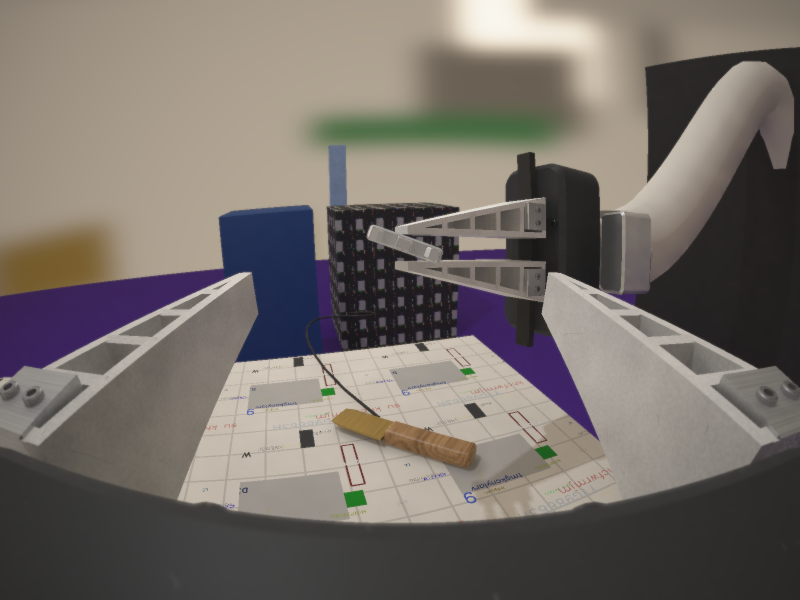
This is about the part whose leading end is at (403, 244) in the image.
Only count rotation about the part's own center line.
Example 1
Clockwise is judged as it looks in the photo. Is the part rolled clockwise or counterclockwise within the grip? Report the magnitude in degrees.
Clockwise, 19.9°

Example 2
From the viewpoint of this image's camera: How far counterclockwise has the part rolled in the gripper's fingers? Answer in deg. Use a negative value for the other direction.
-19.9

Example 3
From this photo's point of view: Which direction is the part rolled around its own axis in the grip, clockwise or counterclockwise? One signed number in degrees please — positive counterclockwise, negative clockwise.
-19.9

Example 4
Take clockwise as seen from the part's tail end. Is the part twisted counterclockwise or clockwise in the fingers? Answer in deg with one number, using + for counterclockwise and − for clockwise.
19.9
